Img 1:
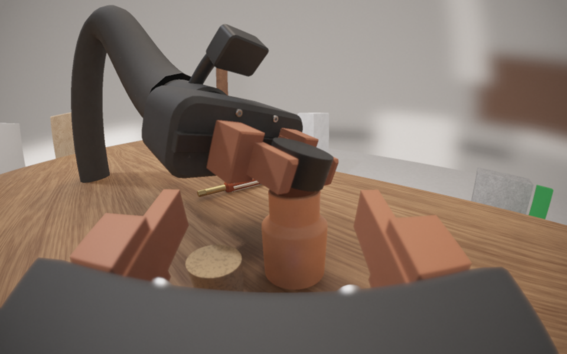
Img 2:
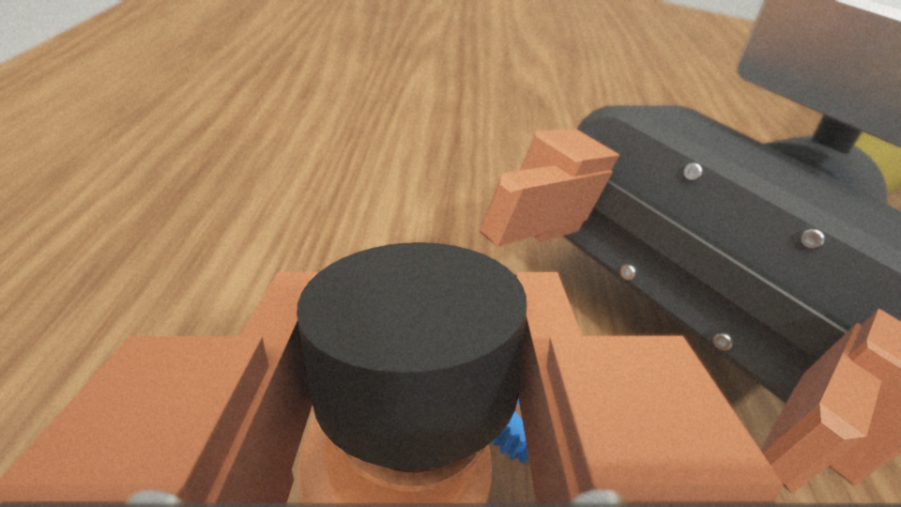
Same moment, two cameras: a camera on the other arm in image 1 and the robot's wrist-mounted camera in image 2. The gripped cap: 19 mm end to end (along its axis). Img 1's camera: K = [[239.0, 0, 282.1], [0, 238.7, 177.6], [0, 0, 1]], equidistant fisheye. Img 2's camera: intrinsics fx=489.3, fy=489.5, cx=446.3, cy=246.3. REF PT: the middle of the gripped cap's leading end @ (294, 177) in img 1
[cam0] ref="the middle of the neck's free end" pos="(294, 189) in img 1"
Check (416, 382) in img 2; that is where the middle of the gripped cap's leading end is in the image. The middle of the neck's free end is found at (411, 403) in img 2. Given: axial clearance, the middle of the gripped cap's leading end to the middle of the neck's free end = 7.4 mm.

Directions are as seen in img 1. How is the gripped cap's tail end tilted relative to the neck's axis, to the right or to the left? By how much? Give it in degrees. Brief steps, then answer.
Bottom at (294, 177)
10 mm back along its center line: (299, 162)
If it were straight, that would be at (293, 161)
The difference has a component of 5.2 px to the right
At about 1.74 px/mm, that's 5.2 / 1.74 = 3.0 mm
Its tail end leans asin(3.0 / 10) = 17° that way, so its bottom points to the left
So: 17° right
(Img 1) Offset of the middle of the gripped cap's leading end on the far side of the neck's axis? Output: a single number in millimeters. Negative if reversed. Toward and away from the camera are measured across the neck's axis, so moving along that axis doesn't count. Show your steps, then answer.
Img 1: bottom at (294, 177), neck at (294, 189)
Img 2: bottom at (416, 382), neck at (411, 403)
Let g be the gap along the axis, d the offset away from img 1's camera, and s the offset to the right in img 1
s ≈ -0.1 mm
In img 1 it looks 7.0 mm out along the axis: 0.94 g + 0.34 d = 7.0
In img 2 it looks 3.6 mm out along the axis: 0.5 g - 0.63 d + 0.59 s = 3.6
Solving: g = 7.4 mm, d = 0.1 mm
So: 0.1
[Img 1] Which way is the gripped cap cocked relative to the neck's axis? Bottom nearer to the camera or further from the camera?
further
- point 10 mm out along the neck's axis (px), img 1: (294, 173)
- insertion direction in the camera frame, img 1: [0.02, 0.96, 0.29]
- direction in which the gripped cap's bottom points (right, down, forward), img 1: [-0.28, 0.91, 0.32]
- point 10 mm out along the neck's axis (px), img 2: (418, 373)
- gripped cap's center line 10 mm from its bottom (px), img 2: (414, 337)
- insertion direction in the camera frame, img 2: [-0.17, 0.72, 0.67]
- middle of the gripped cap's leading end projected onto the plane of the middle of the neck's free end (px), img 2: (411, 403)
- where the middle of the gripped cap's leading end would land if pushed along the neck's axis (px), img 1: (294, 189)
